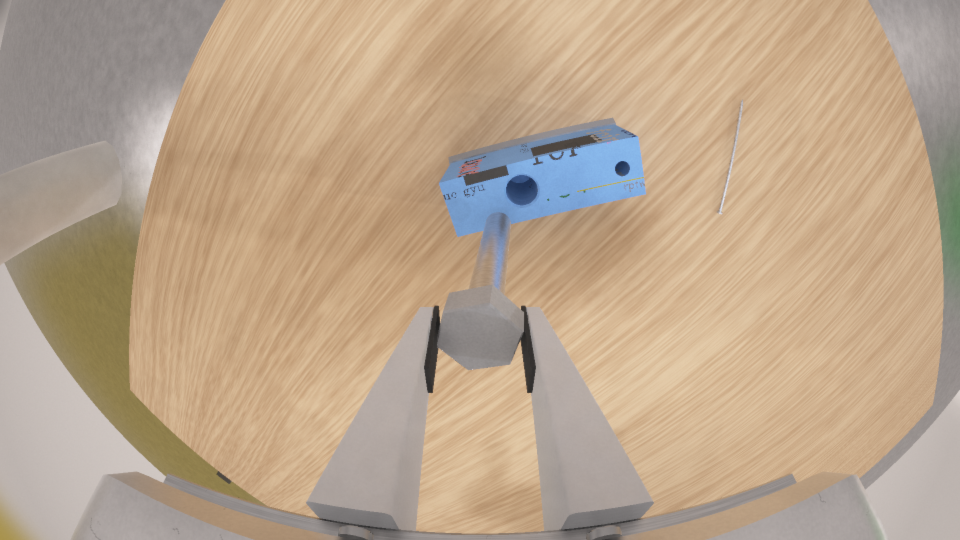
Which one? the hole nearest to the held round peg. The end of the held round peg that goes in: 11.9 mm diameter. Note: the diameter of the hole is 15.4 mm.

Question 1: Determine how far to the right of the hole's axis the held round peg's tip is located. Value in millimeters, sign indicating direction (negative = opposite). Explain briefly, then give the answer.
Tip at (498, 224), hole at (521, 190)
Gap along the axis ≈ 10.4 mm
Pushed straight in, it lands at (498, 215)
Its miss has a component of 23.8 px left
Scale that way ≈ 2.06 px/mm
Offset = 23.8 / 2.06 = 11.6 mm
=> -11.6
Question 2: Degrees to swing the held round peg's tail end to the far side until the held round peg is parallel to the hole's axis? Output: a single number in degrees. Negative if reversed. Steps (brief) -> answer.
If it were straight, the held round peg would be seen about 23° from end-on
It's seen about 22° from end-on
Its tail end leans 23 - 22 = 1° to the near side, so its tip points to the far side
=> 1
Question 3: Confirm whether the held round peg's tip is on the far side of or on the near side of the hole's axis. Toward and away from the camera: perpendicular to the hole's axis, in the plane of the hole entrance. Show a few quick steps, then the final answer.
Tip at (498, 224), hole at (521, 190)
Gap along the axis ≈ 10.4 mm
Pushed straight in, it lands at (498, 215)
Its miss has a component of 24.5 px to the far side
Scale that way ≈ 1.93 px/mm
Offset = 24.5 / 1.93 = 12.7 mm
=> far side
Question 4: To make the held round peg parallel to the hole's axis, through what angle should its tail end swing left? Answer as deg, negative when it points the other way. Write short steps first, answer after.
Tip at (498, 224)
50 mm back along its center line: (488, 277)
If it were straight, that would be at (495, 280)
The difference has a component of 6.0 px left
At about 2.88 px/mm, that's 6.0 / 2.88 = 2.1 mm
Its tail end leans asin(2.1 / 50) = 2° that way, so its tip points right
=> -2
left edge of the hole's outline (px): (505, 191)
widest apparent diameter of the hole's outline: 32 px
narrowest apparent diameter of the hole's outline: 30 px
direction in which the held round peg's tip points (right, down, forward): [0.11, -0.48, 0.87]
